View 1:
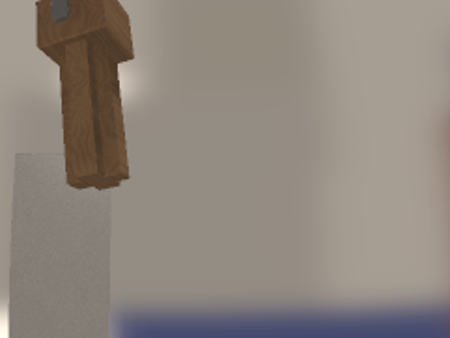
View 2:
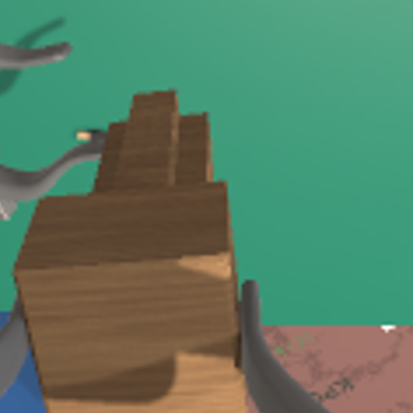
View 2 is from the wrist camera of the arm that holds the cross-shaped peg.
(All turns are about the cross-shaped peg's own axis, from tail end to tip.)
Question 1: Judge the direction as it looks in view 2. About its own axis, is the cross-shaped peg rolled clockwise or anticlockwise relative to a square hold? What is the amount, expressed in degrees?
8 degrees anticlockwise
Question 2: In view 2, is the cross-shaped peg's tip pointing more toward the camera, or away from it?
away
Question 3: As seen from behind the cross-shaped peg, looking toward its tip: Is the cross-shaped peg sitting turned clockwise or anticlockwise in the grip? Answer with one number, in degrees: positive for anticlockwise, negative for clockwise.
+8
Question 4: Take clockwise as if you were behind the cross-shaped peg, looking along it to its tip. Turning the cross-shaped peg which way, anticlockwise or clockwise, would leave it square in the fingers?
clockwise
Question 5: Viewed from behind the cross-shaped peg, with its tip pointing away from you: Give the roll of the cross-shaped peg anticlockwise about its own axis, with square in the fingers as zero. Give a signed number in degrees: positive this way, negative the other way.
+8
